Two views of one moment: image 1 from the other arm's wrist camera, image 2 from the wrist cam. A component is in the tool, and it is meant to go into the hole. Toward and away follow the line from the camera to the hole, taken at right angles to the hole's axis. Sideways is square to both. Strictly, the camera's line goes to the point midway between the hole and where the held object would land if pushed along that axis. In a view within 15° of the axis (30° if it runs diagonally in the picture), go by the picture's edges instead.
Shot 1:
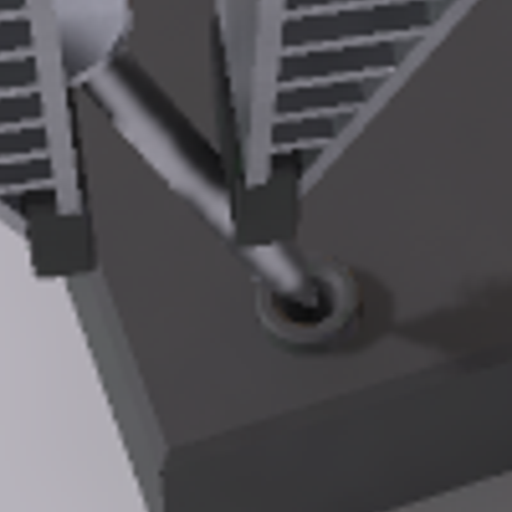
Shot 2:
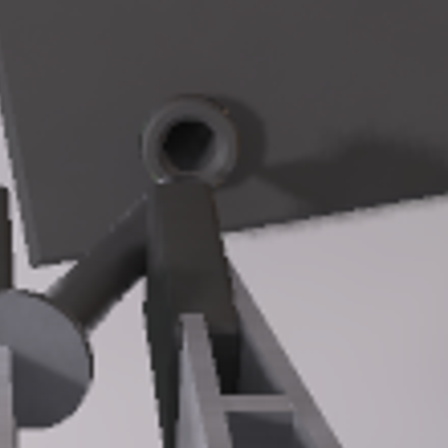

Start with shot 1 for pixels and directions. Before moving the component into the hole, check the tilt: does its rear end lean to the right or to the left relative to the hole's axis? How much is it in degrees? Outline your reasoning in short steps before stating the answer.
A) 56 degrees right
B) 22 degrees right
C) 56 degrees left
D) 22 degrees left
Tip at x=314, y=303
30 mm back along its center line: x=157, y=127
If it were straight, that would be at x=301, y=88
The difference has a component of 146.7 px to the left
At about 12.88 px/mm, that's 146.7 / 12.88 = 11.4 mm
Its rear end leans asin(11.4 / 30) = 22° that way, so its tip points to the right
=> D

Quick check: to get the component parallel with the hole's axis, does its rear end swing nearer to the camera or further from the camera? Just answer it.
further

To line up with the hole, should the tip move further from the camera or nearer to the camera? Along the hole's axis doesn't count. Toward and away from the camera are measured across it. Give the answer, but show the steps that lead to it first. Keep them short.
Shot 1: tip at x=314, y=303, hole at x=308, y=295
Shot 2: tip at x=196, y=179, hole at x=191, y=148
Let g be the gap along the axis, d the offset away from shot 1's camera, and s the offset to the right in shot 1
s ≈ 0.4 mm
In shot 1 it looks -0.7 mm out along the axis: 0.56 g + 0.83 d = -0.7
In shot 2 it looks 2.7 mm out along the axis: 0.3 g - 0.83 d + 0.47 s = 2.7
Solving: g = 2.1 mm, d = -2.3 mm
=> further
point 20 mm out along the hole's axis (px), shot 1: x=300, y=156
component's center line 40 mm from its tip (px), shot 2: x=48, y=334
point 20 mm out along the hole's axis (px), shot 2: x=222, y=217
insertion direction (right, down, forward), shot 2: [0.01, -0.21, 0.98]
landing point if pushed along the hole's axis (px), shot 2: x=193, y=172
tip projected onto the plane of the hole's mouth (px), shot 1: x=314, y=317
